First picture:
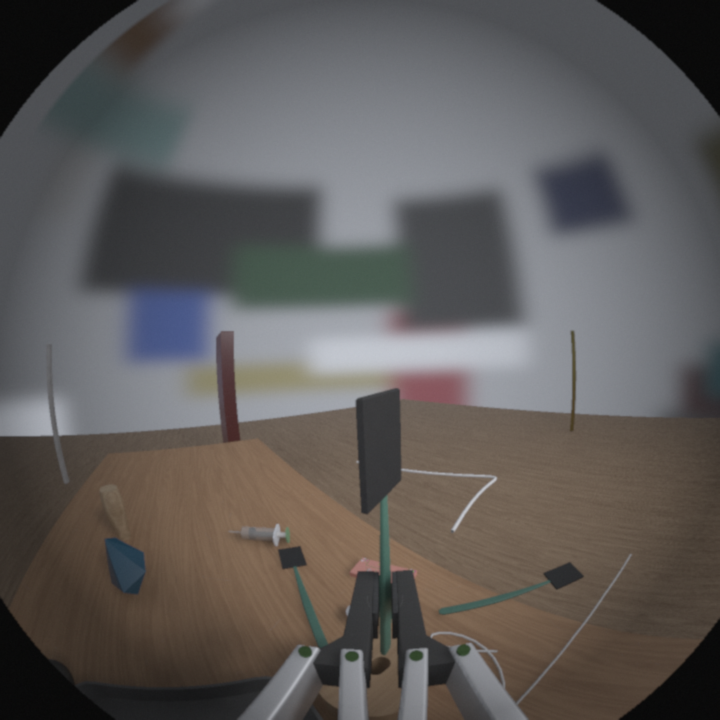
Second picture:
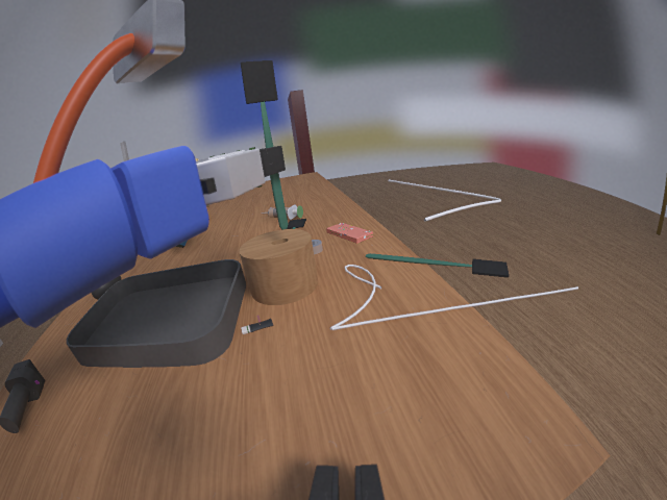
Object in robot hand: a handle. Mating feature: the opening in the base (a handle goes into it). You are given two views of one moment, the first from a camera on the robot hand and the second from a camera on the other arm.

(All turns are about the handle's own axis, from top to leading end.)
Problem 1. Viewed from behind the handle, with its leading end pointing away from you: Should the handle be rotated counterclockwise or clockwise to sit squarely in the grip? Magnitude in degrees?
25° counterclockwise

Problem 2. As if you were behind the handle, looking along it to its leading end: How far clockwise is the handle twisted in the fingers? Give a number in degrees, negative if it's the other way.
+25
